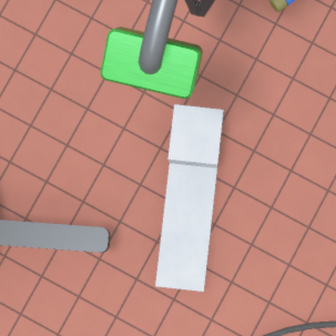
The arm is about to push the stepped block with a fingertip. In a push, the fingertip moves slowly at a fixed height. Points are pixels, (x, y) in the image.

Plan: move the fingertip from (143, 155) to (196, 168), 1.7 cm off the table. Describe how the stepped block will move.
It slides, and turns clockwise by about 20° (seen from above).
